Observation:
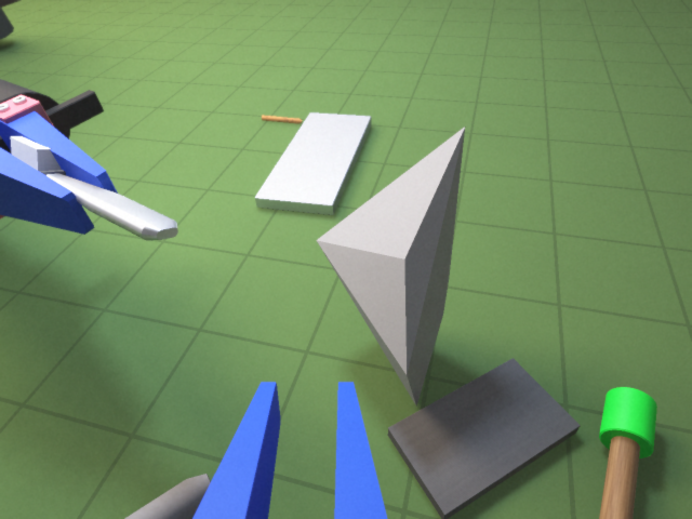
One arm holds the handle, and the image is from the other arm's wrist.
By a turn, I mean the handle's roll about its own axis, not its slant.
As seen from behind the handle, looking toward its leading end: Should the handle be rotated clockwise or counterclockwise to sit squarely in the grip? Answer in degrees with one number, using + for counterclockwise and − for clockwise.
-28
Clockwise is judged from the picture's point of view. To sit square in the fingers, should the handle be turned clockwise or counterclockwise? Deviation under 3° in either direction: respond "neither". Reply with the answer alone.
counterclockwise
